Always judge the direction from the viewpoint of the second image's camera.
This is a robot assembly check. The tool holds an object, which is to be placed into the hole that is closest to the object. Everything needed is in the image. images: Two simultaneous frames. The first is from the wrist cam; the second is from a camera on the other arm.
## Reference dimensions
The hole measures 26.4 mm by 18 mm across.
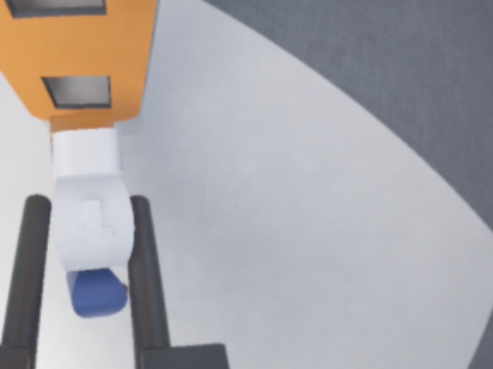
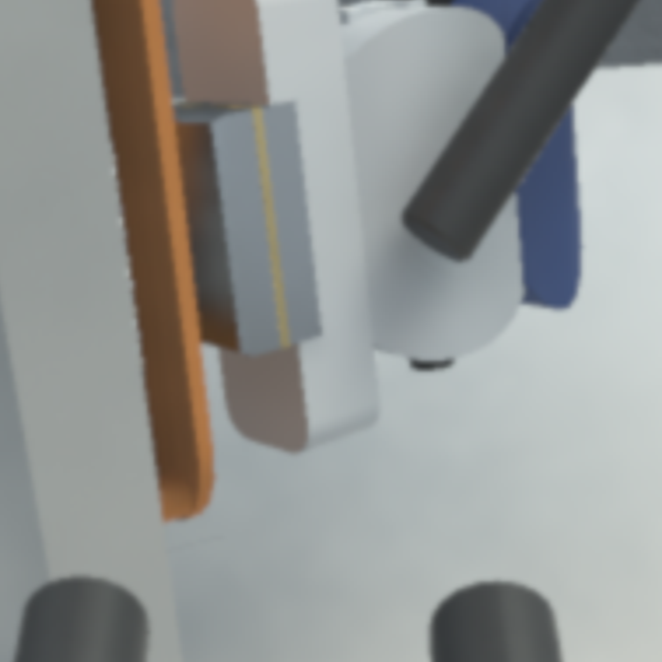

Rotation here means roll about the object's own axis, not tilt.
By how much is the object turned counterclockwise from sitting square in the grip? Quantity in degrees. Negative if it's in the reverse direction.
5
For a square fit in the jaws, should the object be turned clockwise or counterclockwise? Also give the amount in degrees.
Clockwise, 5°
